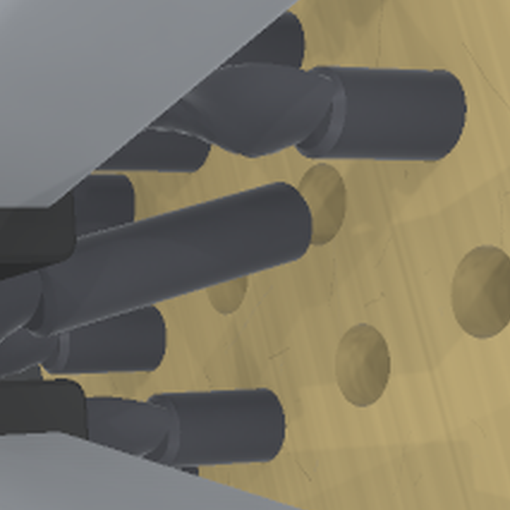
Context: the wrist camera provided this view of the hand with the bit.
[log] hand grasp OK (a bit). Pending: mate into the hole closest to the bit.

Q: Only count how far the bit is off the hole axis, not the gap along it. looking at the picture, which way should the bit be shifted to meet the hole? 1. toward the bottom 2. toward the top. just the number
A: 2

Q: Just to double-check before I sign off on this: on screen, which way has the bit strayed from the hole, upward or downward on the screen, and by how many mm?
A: Downward, 1.5 mm

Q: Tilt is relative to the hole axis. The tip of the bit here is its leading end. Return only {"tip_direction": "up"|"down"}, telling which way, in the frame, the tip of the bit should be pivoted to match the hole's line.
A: {"tip_direction": "down"}

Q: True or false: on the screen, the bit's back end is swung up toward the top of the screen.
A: False

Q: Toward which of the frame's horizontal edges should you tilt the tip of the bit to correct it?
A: Toward the bottom edge

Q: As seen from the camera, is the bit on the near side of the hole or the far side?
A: near

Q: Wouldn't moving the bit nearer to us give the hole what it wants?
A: No

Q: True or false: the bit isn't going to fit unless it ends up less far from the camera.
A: False

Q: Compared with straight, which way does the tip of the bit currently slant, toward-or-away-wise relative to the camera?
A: Away from the camera

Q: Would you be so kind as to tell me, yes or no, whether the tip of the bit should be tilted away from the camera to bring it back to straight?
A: No
